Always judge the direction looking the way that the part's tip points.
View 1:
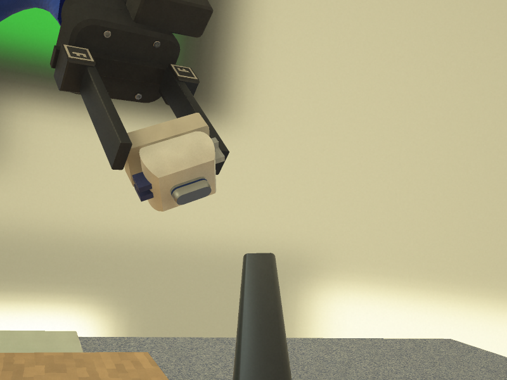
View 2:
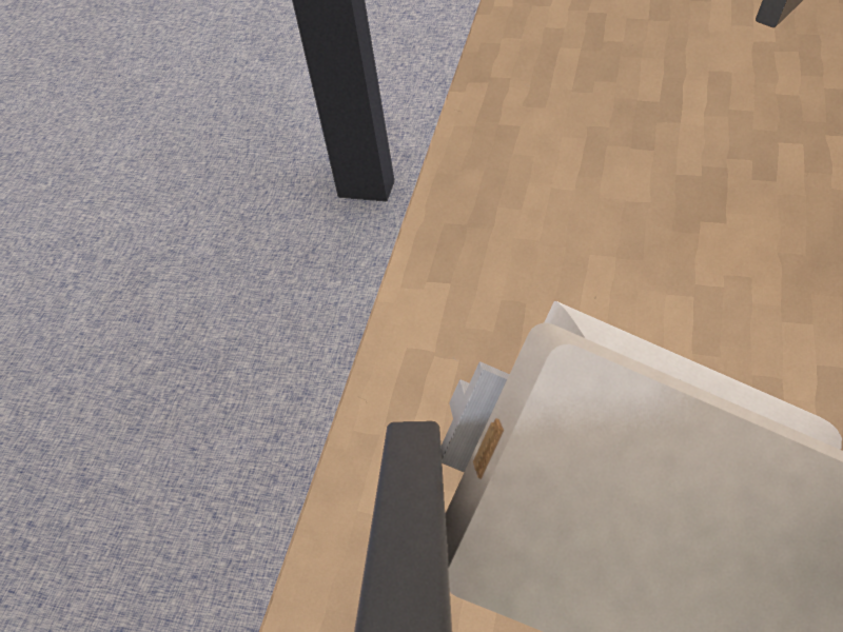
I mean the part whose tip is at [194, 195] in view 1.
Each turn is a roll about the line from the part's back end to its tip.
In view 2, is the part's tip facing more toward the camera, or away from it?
Away
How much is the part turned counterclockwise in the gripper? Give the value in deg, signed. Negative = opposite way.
-25
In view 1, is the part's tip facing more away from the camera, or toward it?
Toward
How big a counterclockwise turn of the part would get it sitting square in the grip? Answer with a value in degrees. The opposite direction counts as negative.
25
